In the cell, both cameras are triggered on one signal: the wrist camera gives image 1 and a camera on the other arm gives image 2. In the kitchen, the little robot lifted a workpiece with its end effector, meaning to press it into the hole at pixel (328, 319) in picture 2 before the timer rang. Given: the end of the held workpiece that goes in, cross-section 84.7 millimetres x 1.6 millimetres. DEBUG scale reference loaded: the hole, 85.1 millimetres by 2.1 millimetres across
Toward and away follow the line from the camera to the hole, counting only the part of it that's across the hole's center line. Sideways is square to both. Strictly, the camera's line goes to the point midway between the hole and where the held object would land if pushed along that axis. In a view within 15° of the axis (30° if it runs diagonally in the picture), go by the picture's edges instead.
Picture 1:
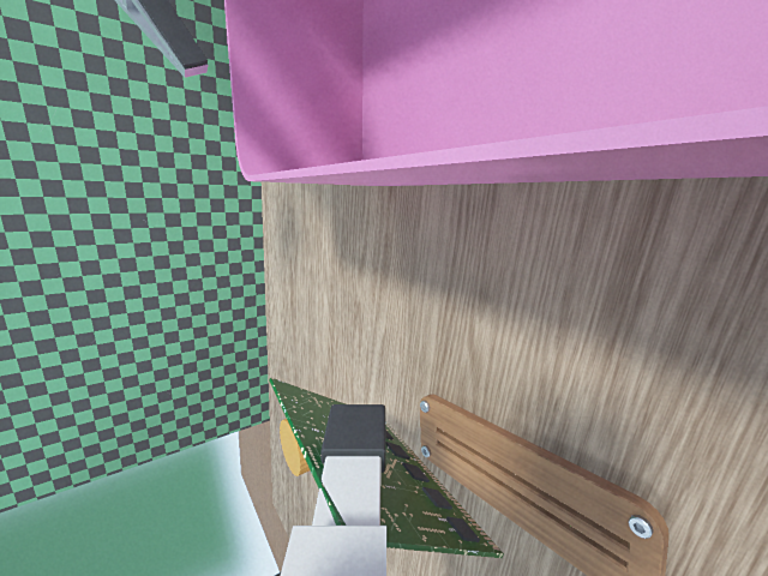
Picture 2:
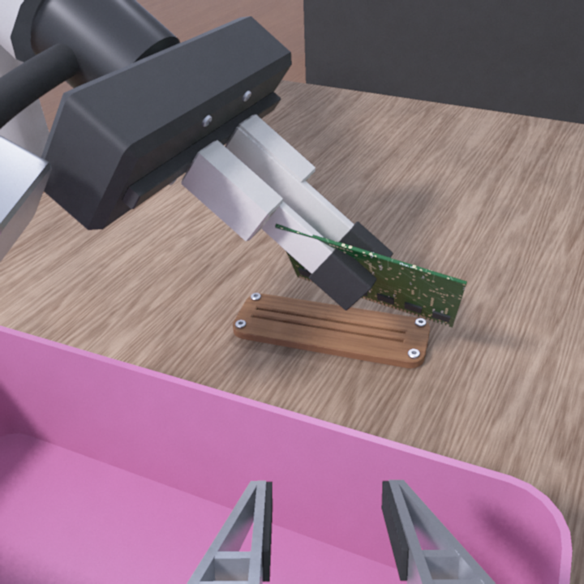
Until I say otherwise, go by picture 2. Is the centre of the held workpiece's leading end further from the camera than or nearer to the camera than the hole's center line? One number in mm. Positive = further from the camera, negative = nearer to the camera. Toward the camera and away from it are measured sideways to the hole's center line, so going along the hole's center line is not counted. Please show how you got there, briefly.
Picture 2: leading end at [372, 300], hole at [328, 319]
Picture 1: leading end at [428, 471], hole at [508, 489]
Let g be the gap along the axis, d the offset away from picture 2's camera, and s the offset to the right in picture 2
s ≈ 23.4 mm
In picture 2 it looks 9.6 mm out along the axis: 0.76 g + 0.65 d - 0.03 s = 9.6
In picture 1 it looks -22.3 mm across the axis (down is positive): 0.75 d - 0.66 s = -22.3
Solving: g = 21.4 mm, d = -9.1 mm
Answer: -9.1
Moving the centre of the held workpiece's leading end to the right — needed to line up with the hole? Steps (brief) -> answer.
Leading end at [372, 300], hole at [328, 319]
Gap along the axis ≈ 21.3 mm
Pushed straight in, it lands at [371, 331]
Its miss has a component of 42.8 px to the right
Scale that way ≈ 1.83 px/mm
Offset = 42.8 / 1.83 = 23.4 mm
Answer: No
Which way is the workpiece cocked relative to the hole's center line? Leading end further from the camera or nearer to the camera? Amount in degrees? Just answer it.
Further, 34 degrees
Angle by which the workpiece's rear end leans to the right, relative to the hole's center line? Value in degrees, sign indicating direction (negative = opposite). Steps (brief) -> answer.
Leading end at [372, 300]
50 mm back along its center line: [368, 266]
If it were straight, that would be at [376, 217]
The difference has a component of 8.3 px to the left
At about 2.2 px/mm, that's 8.3 / 2.2 = 3.8 mm
Its rear end leans asin(3.8 / 50) = 4° that way, so its leading end points to the right
Answer: -4
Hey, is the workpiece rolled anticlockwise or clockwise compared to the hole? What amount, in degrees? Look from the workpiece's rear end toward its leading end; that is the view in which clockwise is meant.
Clockwise, 8 degrees
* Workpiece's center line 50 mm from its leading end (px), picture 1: [335, 446]
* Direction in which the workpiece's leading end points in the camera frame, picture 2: [0.16, 0.31, 0.94]
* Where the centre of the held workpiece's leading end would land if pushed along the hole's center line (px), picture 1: [462, 451]
